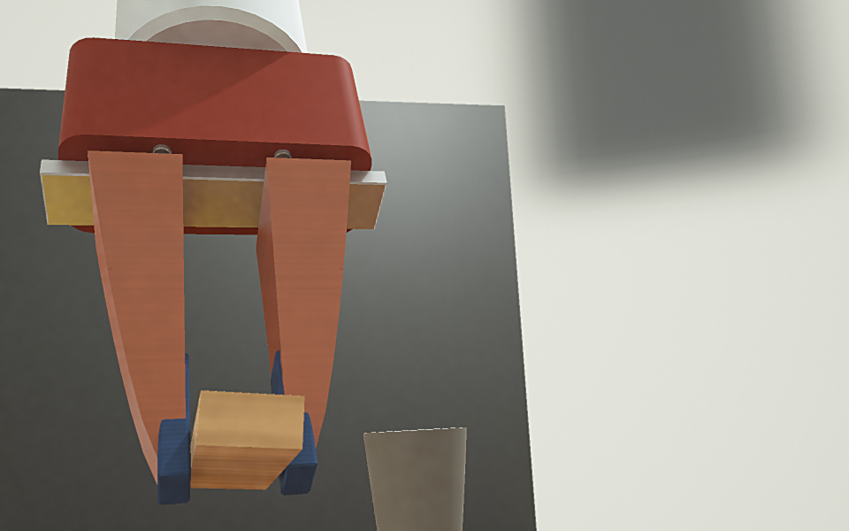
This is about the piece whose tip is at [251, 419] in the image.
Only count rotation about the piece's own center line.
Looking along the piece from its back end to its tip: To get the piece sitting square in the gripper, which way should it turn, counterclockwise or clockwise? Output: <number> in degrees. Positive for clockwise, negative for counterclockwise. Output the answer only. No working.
6

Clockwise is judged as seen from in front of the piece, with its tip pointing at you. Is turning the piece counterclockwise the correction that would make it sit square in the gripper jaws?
Yes
